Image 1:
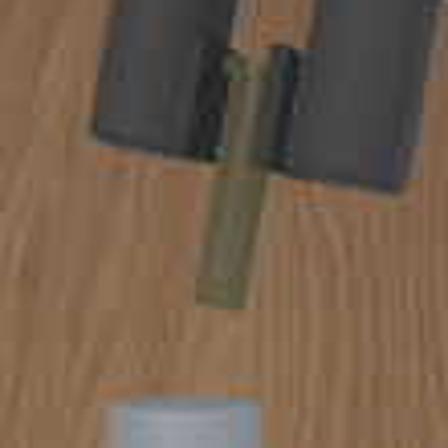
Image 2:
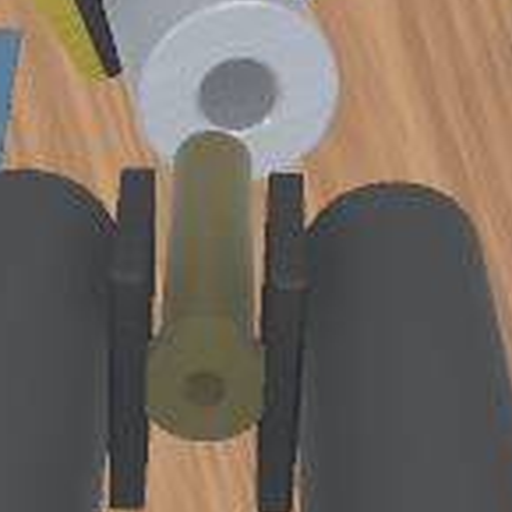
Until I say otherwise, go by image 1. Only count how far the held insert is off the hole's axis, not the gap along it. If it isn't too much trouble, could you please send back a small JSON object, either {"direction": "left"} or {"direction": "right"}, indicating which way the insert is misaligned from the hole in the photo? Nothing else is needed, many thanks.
{"direction": "right"}
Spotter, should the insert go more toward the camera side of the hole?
No
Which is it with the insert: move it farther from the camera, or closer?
Move it farther from the camera, 1.4 mm.
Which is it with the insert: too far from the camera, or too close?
Too close to the camera, 1.4 mm.
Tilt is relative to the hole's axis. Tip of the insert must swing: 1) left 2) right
2
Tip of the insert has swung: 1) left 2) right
1
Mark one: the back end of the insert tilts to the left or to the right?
right
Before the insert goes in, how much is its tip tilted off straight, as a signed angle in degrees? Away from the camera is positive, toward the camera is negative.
+4°
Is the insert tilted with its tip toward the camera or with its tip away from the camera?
It's tilted 4° with its tip away from the camera.
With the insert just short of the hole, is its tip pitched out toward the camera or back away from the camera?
Back away from the camera
